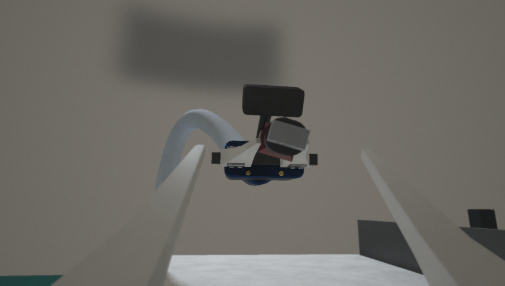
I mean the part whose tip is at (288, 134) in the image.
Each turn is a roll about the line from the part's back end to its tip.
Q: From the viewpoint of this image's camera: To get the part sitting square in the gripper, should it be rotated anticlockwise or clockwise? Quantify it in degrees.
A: Anticlockwise, 15 degrees
